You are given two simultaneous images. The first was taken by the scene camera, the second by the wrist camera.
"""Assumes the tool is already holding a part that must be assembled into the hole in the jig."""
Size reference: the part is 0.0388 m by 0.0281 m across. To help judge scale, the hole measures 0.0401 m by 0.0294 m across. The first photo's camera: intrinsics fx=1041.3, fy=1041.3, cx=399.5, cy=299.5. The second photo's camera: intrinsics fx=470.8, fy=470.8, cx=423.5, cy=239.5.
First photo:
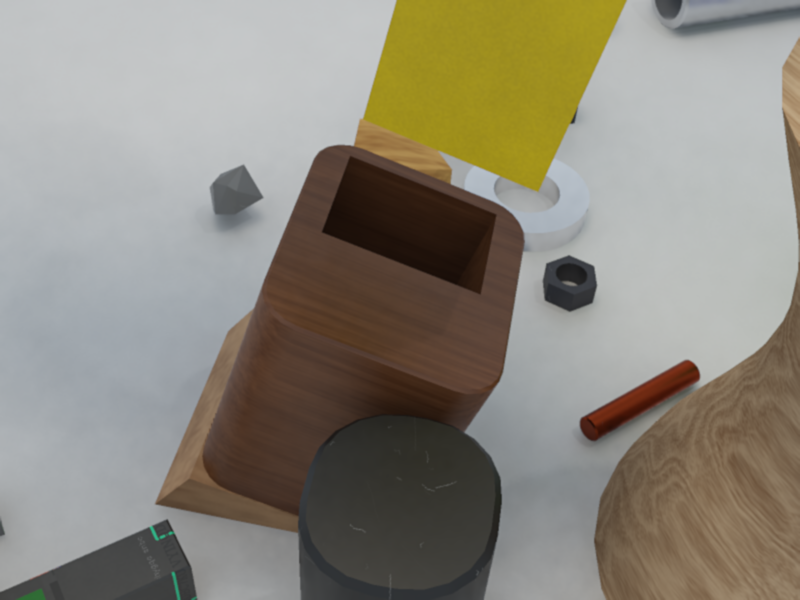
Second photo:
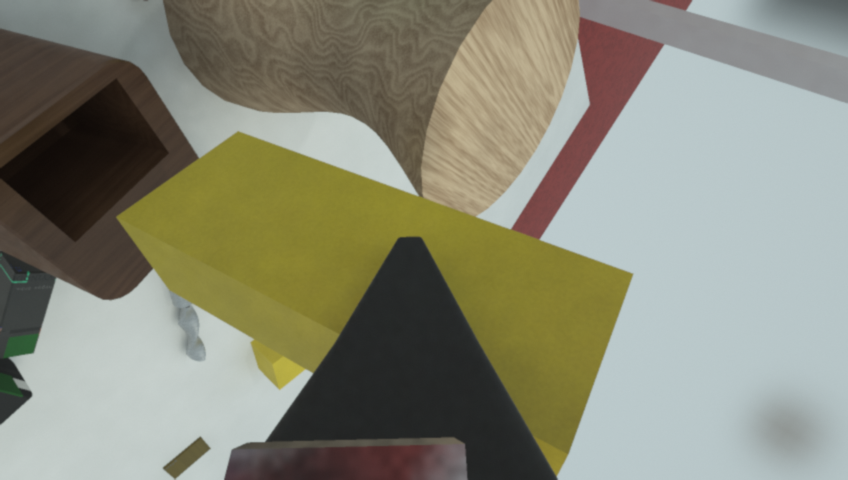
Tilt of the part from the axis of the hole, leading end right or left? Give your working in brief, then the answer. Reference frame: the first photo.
Leading end at (467,120)
20 mm back along its center line: (497,41)
If it were straight, that would be at (504,45)
The difference has a component of 8.6 px left
At about 5.02 px/mm, that's 8.6 / 5.02 = 1.7 mm
Its rear end leans asin(1.7 / 20) = 5° that way, so its leading end points right
Answer: right
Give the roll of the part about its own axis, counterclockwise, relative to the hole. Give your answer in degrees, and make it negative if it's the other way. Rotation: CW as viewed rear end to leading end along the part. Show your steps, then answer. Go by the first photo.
Across its leading end, its midline runs from (384,85) to (552,154)
Matched to the hole, that would run from (381,91) to (553,148)
So it's rolled about 7° clockwise
Answer: -7
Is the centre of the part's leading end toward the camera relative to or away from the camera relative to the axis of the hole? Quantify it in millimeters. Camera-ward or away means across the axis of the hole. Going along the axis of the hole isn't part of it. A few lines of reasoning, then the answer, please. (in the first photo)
The first photo: leading end at (467,120), hole at (413,222)
The second photo: leading end at (203,210), hole at (95,161)
Let g be the gap along the axis, d the offset away from the first photo's camera, and s the offset to the right in the first photo
s ≈ 0.7 mm
In the first photo it looks 24.7 mm out along the axis: 0.75 g + 0.67 d = 24.7
In the second photo it looks 26.8 mm out along the axis: 0.6 g - 0.66 d + 0.45 s = 26.8
Solving: g = 38.0 mm, d = -5.6 mm
Answer: 5.6 mm toward
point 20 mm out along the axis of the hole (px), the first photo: (442,164)
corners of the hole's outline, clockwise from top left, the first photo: (350,155), (496,214), (480,294), (321,232)
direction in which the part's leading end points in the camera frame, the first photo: [-0.25, 0.66, 0.70]
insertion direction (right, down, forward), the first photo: [-0.32, 0.62, 0.72]
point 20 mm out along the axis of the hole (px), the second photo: (145,179)
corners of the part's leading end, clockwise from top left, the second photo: (115,216), (238,130), (266,205), (169,290)
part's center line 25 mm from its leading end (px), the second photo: (270,241)
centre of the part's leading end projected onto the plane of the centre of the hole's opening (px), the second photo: (107,174)
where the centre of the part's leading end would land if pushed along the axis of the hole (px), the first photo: (409,238)
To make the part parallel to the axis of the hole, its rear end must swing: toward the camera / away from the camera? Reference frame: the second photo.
away
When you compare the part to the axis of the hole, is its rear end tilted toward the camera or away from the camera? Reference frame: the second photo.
toward
